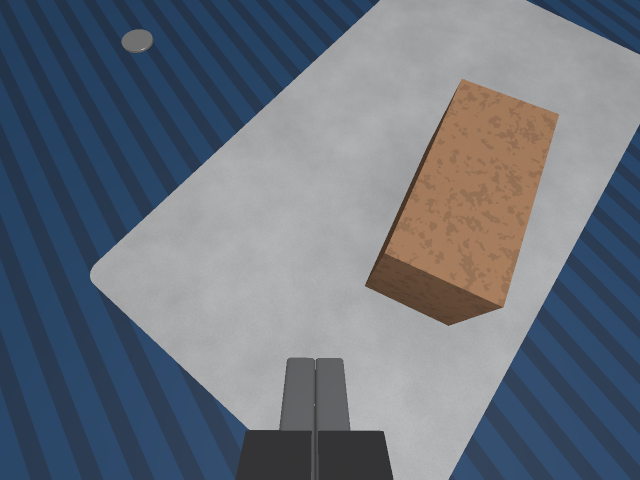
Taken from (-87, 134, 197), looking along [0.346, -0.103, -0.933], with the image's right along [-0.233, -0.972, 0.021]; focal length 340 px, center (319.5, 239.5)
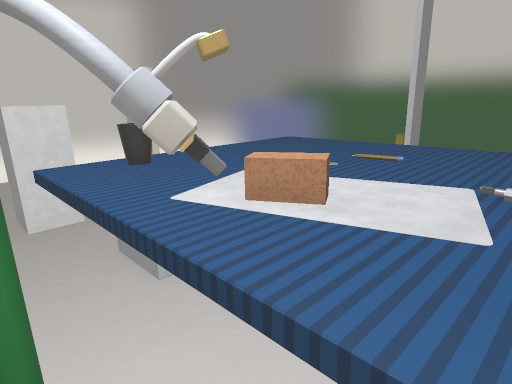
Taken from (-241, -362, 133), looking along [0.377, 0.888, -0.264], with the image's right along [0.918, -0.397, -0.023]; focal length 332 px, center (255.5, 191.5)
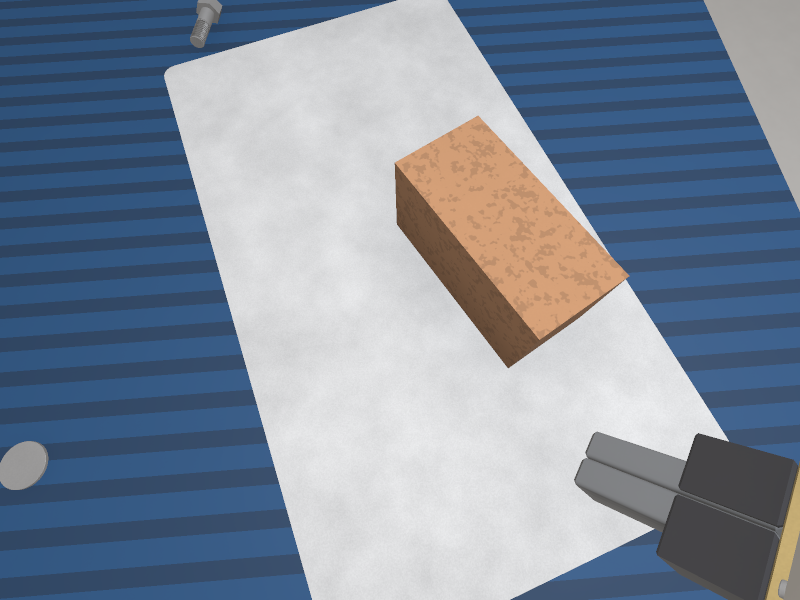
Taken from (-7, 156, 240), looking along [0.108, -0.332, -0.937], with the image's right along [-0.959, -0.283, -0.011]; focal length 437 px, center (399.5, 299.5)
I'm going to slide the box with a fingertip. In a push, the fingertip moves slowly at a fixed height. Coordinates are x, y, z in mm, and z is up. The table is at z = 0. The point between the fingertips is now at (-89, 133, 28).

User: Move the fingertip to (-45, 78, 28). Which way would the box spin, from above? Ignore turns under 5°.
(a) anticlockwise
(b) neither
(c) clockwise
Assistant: b

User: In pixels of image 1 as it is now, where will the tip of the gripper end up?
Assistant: (398, 261)
